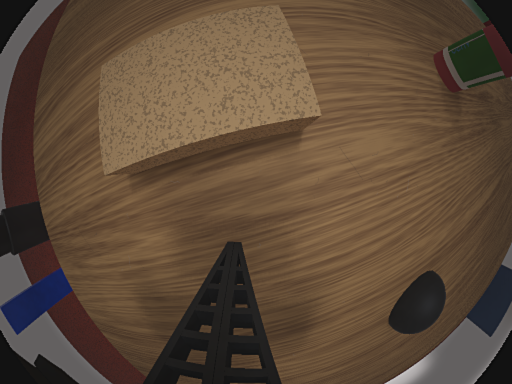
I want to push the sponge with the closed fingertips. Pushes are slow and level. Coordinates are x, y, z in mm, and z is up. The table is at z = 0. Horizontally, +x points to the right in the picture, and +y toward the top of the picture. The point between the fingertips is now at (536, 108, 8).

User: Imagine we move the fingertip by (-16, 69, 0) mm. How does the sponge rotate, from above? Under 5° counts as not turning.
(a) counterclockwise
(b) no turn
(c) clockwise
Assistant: b

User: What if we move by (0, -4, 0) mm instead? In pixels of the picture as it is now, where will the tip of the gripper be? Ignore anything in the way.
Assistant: (235, 254)

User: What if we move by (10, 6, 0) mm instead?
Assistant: (253, 235)
